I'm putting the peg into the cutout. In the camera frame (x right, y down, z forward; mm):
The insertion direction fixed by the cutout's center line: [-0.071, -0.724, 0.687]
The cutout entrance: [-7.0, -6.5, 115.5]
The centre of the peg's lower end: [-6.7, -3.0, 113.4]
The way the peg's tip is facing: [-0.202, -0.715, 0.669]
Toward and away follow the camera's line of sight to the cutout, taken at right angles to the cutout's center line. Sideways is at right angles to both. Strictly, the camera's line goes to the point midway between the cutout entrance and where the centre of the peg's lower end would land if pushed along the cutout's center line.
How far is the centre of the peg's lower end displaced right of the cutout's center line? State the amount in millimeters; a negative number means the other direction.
+0.1

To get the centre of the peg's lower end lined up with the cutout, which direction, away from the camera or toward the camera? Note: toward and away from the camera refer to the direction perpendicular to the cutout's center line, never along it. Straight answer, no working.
Toward

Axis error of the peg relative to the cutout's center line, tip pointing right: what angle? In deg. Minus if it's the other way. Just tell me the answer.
-7.6
